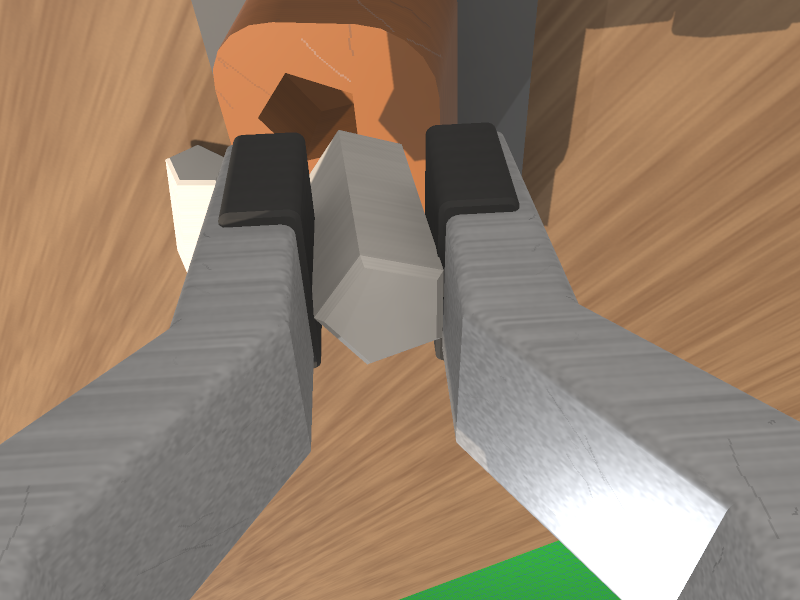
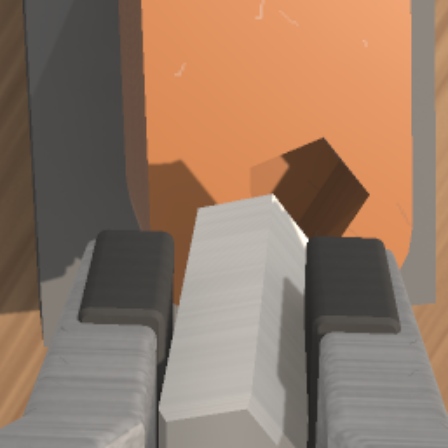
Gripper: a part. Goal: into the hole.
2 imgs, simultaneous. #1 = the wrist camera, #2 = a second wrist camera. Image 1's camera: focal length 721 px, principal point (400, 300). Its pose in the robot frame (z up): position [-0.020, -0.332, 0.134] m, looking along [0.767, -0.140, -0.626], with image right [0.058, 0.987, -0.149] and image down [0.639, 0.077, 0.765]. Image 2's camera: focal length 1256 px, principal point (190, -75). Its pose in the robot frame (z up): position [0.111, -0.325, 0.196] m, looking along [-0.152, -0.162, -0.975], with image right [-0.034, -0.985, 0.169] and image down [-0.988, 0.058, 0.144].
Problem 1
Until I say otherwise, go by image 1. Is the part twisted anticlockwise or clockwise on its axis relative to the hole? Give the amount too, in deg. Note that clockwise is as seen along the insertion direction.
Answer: 2.0° clockwise

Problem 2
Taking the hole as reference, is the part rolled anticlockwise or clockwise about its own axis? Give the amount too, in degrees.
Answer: 2.0° clockwise
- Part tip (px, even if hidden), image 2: (251, 240)
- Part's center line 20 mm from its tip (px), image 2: (236, 354)

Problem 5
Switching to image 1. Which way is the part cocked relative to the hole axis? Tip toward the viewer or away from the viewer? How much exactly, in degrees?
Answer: 19.1° away

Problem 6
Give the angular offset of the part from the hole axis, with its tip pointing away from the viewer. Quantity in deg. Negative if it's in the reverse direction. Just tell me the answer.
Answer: 19.1
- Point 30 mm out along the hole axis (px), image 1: (261, 257)

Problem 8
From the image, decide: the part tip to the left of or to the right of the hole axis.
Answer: Right
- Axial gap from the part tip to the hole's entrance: 11.9 mm
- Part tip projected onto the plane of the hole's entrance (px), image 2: (231, 205)
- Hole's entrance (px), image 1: (311, 120)

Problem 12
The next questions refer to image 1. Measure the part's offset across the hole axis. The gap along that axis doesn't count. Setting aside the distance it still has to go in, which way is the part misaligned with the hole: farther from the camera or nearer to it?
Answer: Nearer

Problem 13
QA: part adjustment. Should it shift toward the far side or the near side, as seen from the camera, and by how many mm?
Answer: Far side, 3.2 mm
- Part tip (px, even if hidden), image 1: (358, 174)

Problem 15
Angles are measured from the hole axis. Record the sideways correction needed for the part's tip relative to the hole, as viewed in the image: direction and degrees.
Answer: Right, 10.7°

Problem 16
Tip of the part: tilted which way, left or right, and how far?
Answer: 10.7° to the left
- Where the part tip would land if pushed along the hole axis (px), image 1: (372, 125)
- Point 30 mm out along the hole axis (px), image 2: (375, 299)
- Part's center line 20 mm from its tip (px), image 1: (372, 245)
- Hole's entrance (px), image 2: (304, 201)
